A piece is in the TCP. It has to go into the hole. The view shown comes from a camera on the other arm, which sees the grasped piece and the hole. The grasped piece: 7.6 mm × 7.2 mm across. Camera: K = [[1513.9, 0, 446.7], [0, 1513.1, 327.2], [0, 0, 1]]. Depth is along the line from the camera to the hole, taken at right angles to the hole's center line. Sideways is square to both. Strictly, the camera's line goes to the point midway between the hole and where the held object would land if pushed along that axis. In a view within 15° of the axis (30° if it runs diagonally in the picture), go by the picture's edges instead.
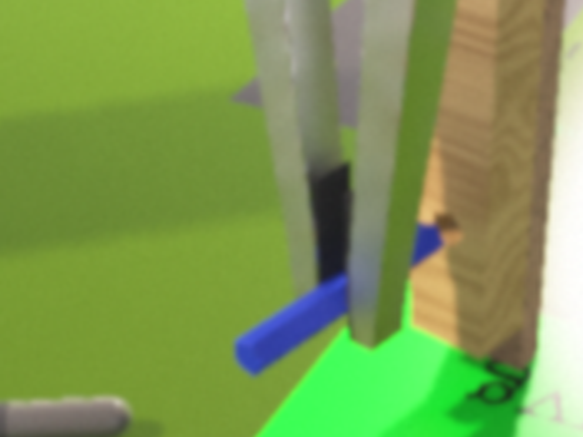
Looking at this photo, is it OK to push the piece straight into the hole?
Yes. It's lined up and straight, so push it straight in.
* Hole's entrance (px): (446, 228)
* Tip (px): (430, 236)
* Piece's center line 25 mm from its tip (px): (351, 289)
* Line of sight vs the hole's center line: 47 deg
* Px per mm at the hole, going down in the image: 4.8
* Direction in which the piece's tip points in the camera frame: [0.61, -0.45, 0.65]
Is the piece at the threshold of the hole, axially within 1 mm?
No
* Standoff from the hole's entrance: 5 mm
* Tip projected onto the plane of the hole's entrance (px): (446, 226)
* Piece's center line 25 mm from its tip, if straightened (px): (351, 289)
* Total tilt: 0 deg
